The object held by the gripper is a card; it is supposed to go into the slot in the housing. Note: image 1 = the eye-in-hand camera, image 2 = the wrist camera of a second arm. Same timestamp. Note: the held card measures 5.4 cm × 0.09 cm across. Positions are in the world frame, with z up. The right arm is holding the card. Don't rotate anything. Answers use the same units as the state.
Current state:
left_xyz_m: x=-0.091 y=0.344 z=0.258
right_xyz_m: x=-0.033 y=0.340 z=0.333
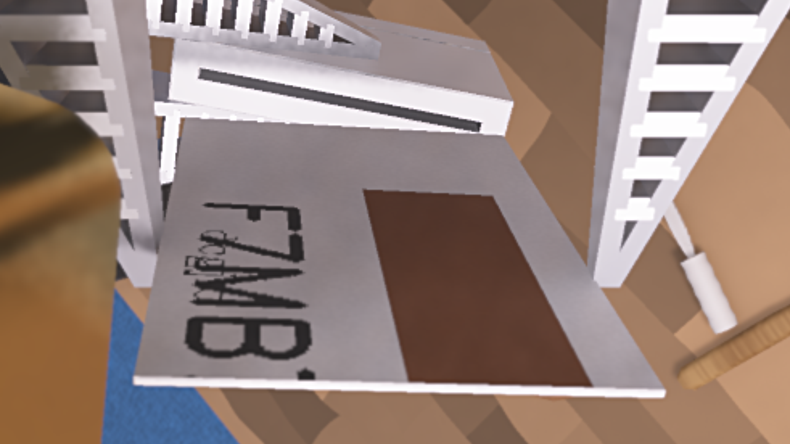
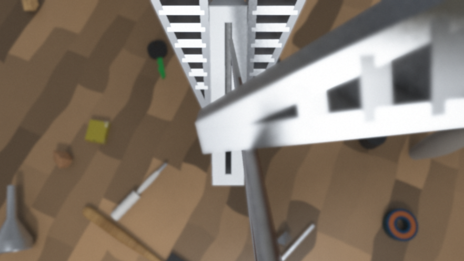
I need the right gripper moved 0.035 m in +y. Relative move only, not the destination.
x=0.000 y=0.035 z=0.000
